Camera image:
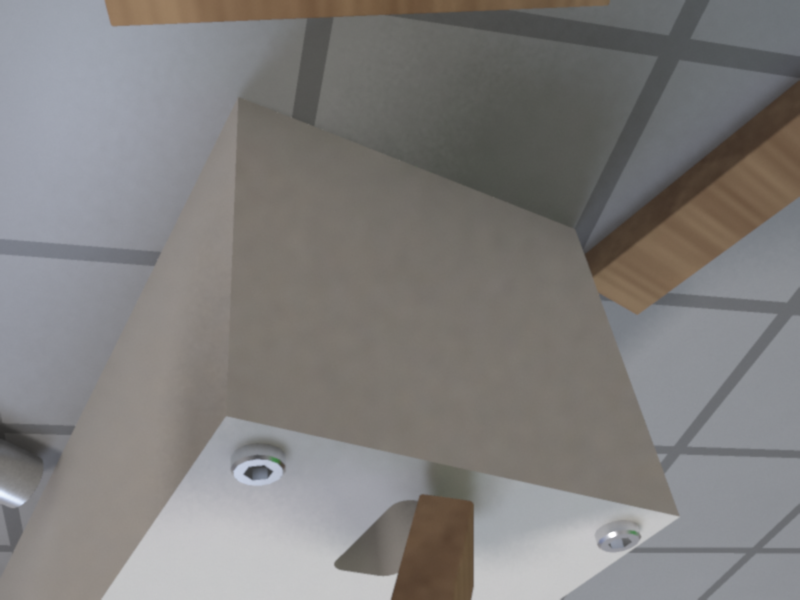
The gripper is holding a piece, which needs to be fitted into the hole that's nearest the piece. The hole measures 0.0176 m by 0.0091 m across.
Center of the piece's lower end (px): [447, 541]
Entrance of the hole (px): [396, 540]
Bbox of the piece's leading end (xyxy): [419, 492, 474, 586]
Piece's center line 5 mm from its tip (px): [439, 579]
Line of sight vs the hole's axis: 63°
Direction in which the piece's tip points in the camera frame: [0.23, -0.57, 0.79]
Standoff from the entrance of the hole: 4.2 mm
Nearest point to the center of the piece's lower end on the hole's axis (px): [399, 574]
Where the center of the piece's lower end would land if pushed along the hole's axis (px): [442, 506]

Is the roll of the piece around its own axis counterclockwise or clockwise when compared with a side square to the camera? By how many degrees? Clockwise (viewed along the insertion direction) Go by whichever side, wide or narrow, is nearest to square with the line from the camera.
9° counterclockwise

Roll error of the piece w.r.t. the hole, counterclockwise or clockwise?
Counterclockwise

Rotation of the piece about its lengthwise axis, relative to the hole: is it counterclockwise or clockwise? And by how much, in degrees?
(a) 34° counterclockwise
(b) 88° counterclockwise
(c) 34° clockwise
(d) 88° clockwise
a

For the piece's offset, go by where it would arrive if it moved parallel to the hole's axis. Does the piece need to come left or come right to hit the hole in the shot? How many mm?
Left, 5.7 mm

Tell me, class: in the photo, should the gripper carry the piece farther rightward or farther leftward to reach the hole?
It should carry it farther leftward.

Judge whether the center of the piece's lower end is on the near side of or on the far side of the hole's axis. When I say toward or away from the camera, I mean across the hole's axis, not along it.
Near side

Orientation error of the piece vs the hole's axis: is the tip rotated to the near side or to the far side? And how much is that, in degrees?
13° to the far side

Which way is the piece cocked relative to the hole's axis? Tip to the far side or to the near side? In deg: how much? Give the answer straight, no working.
13° to the far side

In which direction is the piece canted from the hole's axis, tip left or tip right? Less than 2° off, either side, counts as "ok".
Right

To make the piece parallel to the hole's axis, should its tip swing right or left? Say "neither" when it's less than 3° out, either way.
Left
